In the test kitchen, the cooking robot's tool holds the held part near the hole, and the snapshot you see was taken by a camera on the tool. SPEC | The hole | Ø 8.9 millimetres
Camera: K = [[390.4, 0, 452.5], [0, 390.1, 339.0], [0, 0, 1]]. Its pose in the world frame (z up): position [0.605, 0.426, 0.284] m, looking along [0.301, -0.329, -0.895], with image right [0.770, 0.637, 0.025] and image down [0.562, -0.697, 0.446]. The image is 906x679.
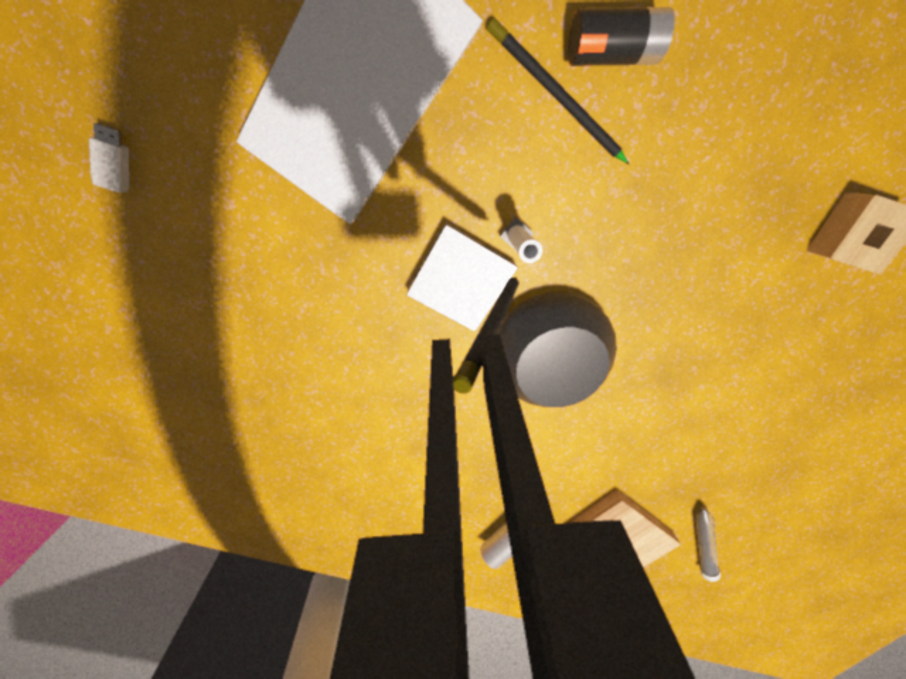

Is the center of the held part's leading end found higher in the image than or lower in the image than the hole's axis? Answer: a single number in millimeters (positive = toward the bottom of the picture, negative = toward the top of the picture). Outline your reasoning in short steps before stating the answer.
Leading end at (515, 277), hole at (530, 251)
Gap along the axis ≈ 6.3 mm
Pushed straight in, it lands at (514, 273)
Its miss has a component of 22.3 px toward the bottom of the picture
Scale that way ≈ 1.64 px/mm
Offset = 22.3 / 1.64 = 13.6 mm
=> 13.6
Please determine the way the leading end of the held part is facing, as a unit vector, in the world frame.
[0.24, 0.20, -0.95]
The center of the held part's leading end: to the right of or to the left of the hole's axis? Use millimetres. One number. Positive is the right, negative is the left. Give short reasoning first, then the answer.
Leading end at (515, 277), hole at (530, 251)
Gap along the axis ≈ 6.3 mm
Pushed straight in, it lands at (514, 273)
Its miss has a component of 14.8 px to the left
Scale that way ≈ 1.66 px/mm
Offset = 14.8 / 1.66 = 8.9 mm
=> -8.9
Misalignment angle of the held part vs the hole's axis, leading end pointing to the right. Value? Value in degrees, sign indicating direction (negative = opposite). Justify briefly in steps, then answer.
Leading end at (515, 277)
50 mm back along its center line: (500, 307)
If it were straight, that would be at (533, 308)
The difference has a component of 32.1 px to the left
At about 2.07 px/mm, that's 32.1 / 2.07 = 15.5 mm
Its rear end leans asin(15.5 / 50) = 18° that way, so its leading end points to the right
=> 18
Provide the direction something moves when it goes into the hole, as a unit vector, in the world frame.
[0.00, 0.00, -1.00]
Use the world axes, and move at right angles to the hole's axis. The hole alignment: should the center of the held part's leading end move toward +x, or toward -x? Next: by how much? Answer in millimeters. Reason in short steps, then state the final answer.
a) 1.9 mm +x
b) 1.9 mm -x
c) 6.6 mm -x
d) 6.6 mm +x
Move to the right ≈ 8.9 mm, along [0.77, 0.64, 0.00]
Move toward the bottom of the picture ≈ -13.6 mm, along [0.64, -0.77, 0.00]
x: 8.9 × 0.77 + -13.6 × 0.64 = -1.9 mm
=> b
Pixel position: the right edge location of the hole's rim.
(538, 251)
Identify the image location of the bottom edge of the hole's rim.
(530, 258)
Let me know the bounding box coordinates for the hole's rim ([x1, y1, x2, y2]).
[523, 244, 538, 258]
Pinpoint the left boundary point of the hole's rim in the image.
(523, 251)
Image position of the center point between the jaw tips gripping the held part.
(467, 362)
